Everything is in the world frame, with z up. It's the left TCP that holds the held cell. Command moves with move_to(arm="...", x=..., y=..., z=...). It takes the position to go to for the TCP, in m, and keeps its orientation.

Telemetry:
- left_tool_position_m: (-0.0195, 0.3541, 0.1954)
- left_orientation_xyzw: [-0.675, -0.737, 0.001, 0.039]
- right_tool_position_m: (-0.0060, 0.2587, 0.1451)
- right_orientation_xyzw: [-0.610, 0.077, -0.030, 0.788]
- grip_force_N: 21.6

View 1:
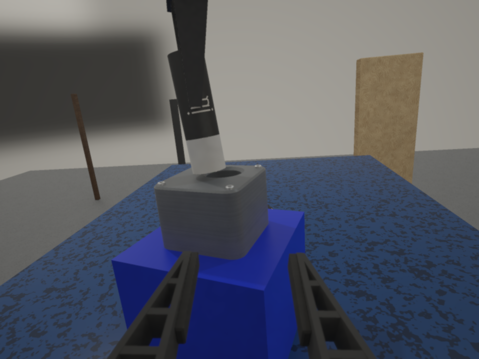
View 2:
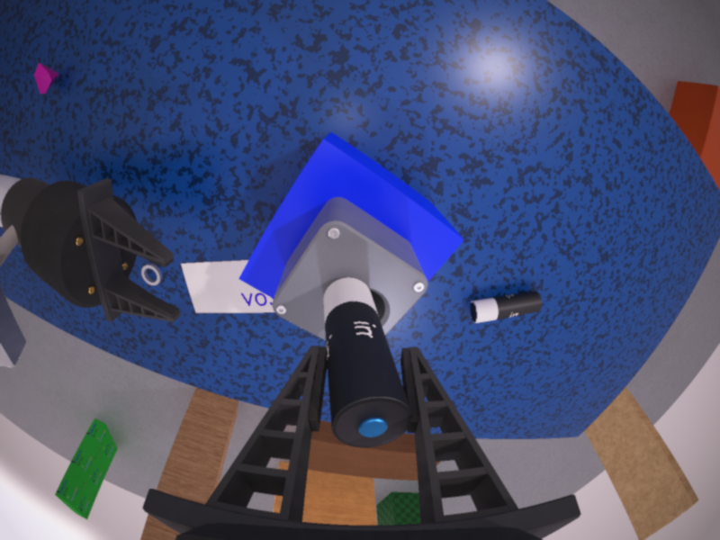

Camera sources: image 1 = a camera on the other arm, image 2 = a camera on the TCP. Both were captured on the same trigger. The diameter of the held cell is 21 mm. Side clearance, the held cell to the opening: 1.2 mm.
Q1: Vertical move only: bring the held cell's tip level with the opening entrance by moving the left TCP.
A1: move_to(arm="left", x=-0.0195, y=0.3541, z=0.1919)
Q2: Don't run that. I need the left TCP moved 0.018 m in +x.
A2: move_to(arm="left", x=-0.0015, y=0.3541, z=0.1954)
